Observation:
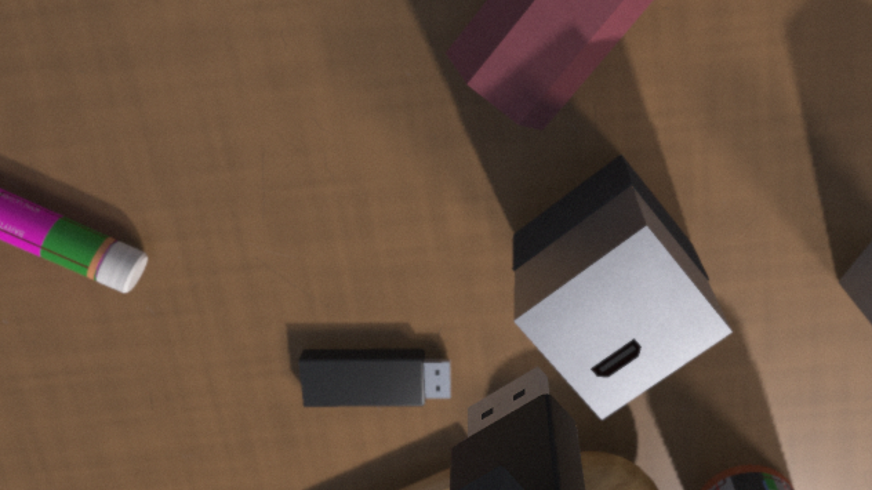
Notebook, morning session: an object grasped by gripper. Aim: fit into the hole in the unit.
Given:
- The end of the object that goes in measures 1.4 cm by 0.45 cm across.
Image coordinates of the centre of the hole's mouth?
(617, 360)
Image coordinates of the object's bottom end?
(510, 394)
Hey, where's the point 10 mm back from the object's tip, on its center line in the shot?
(513, 438)
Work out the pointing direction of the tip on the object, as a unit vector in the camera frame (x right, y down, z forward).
[-0.05, -0.49, 0.87]
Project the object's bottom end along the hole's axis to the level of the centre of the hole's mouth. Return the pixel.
(514, 212)
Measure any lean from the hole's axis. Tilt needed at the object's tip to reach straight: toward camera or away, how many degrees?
Away, 10°
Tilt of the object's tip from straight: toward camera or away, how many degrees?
Toward, 10°
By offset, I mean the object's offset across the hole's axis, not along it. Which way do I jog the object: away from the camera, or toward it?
away
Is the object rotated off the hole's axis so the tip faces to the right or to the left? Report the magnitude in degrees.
2 degrees left
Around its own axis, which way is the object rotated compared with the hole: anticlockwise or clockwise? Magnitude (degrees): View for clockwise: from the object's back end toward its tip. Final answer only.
3 degrees clockwise
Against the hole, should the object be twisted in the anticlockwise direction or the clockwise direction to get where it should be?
anticlockwise
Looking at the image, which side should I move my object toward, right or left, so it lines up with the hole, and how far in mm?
Right, 22 mm
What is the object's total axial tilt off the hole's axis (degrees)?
10
